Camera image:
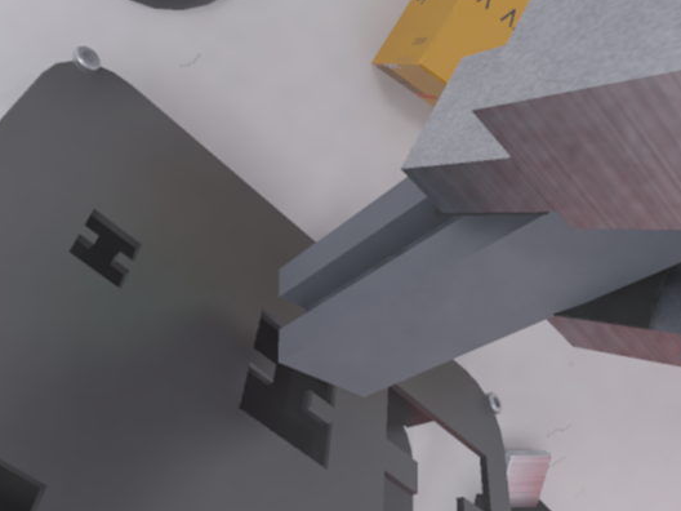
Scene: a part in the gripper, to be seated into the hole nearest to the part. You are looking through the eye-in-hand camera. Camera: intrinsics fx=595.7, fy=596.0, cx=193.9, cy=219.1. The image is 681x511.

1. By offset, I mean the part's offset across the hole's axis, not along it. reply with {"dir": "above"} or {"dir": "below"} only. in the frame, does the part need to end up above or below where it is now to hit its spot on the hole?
{"dir": "below"}
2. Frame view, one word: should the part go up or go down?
down
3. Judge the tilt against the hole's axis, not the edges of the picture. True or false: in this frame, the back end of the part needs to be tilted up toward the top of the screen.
False
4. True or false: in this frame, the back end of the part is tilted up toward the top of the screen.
True
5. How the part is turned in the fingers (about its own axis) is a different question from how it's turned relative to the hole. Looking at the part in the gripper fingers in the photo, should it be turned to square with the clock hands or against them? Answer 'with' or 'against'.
with
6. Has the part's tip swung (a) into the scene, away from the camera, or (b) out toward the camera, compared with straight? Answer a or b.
a
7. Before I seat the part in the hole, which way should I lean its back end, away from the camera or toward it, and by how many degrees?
Away from the camera, by 4 degrees.
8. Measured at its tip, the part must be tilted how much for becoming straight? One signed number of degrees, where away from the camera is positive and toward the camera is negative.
-4°
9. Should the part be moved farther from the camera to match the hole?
Yes
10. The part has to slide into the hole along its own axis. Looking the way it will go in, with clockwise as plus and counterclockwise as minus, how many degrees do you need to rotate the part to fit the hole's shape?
+11°
